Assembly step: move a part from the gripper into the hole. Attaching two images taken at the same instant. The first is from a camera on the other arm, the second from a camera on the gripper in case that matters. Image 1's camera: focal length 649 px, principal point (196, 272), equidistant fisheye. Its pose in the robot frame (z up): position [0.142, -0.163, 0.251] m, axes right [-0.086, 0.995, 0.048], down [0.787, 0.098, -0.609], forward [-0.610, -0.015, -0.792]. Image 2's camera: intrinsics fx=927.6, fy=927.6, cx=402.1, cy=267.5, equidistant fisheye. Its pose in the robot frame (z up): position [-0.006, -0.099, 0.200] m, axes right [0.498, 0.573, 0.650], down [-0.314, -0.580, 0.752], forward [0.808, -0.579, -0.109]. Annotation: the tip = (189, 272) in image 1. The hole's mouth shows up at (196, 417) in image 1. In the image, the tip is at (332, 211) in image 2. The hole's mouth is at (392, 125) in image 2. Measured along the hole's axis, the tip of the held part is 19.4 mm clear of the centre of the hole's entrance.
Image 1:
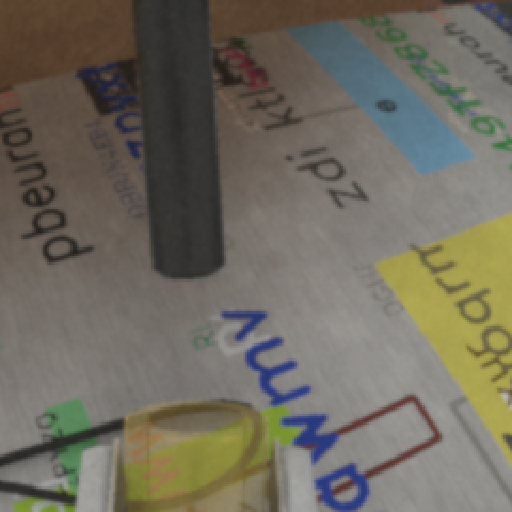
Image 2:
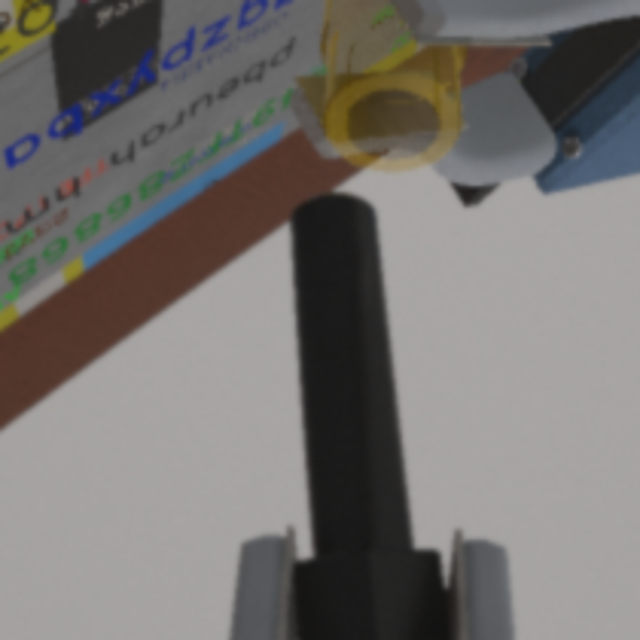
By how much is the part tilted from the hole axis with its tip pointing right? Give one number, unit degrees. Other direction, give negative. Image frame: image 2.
-7
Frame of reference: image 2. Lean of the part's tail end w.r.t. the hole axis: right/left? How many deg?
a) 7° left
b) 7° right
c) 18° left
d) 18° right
b
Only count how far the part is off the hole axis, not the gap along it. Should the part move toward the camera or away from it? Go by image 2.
away
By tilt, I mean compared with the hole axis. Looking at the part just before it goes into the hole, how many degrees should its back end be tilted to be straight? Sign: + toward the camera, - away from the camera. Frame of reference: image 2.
+9°
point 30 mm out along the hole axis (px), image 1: (196, 195)
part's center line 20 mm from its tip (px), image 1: (179, 132)
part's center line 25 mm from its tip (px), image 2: (349, 399)
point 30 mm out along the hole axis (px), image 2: (389, 297)
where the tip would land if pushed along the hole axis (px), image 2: (340, 106)
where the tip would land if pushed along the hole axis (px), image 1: (189, 402)
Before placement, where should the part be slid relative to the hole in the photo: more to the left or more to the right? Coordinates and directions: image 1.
It should be slid more to the right.
